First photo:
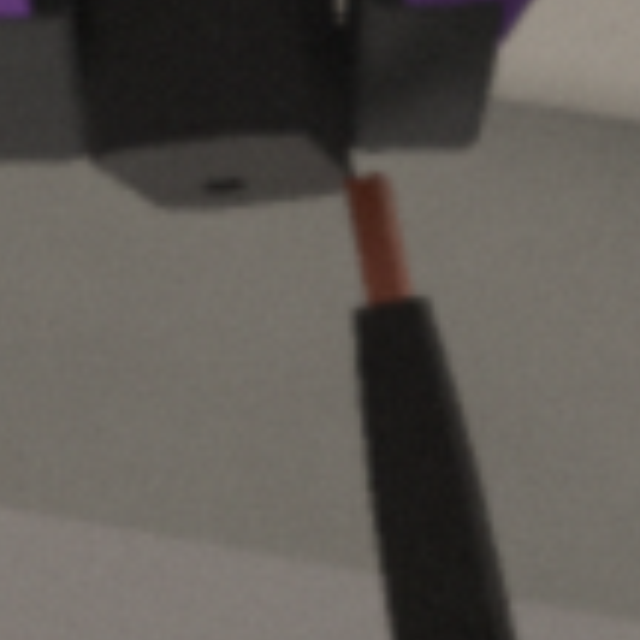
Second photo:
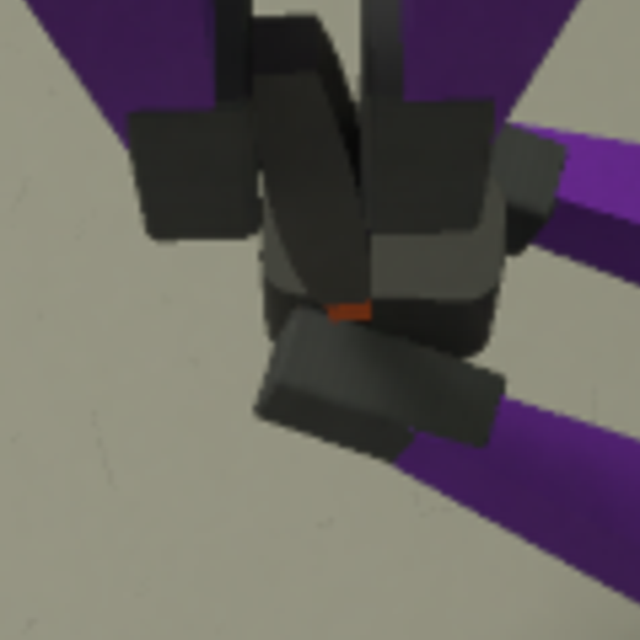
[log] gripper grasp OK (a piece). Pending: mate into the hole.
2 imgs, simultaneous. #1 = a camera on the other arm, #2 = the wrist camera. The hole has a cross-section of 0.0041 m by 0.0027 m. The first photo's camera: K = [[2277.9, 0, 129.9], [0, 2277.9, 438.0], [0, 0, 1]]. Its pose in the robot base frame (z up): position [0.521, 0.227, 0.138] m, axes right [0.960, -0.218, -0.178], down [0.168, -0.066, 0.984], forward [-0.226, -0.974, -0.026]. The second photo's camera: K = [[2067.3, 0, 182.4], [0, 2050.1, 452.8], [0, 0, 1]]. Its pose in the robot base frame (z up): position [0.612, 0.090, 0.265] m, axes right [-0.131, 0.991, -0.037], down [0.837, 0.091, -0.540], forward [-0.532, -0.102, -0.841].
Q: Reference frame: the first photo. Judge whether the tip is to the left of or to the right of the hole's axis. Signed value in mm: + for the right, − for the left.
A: 9.1
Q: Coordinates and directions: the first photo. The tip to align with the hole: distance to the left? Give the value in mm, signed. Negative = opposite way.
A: 9.1
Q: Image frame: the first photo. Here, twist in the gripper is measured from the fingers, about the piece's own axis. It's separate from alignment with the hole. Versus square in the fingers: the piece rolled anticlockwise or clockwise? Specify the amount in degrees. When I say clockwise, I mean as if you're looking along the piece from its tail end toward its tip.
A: Can't tell exactly from this view: somewhere between 6° clockwise and 26° anticlockwise. A closer look or another angle would help.
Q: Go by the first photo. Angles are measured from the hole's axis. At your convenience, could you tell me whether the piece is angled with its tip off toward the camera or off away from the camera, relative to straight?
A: Toward
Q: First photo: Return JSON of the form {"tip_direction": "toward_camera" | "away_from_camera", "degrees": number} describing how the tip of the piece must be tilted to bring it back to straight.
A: {"tip_direction": "away_from_camera", "degrees": 3}
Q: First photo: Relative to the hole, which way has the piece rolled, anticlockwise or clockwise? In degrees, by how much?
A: Can't tell exactly from this view: probably between 13° clockwise and 18° anticlockwise. A closer look or another angle would help.
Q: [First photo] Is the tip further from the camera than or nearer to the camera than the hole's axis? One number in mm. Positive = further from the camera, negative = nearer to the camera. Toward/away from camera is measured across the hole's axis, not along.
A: -2.2
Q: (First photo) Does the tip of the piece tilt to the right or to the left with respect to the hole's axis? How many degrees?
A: left, 6°
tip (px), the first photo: (366, 177)
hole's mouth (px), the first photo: (224, 186)
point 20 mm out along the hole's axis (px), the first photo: (247, 495)
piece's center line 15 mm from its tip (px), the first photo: (411, 411)
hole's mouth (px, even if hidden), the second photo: (349, 218)
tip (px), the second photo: (351, 309)
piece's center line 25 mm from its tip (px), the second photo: (328, 217)
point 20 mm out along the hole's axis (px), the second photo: (351, 117)
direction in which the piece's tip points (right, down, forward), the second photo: [0.15, 0.22, 0.96]
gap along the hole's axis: 0.7 mm
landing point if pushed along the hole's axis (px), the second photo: (351, 312)
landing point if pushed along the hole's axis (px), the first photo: (366, 167)
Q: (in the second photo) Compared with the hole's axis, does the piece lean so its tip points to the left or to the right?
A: right
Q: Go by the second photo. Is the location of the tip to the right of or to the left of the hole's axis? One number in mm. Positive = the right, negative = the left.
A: 0.3
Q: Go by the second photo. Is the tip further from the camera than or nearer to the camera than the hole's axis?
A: nearer
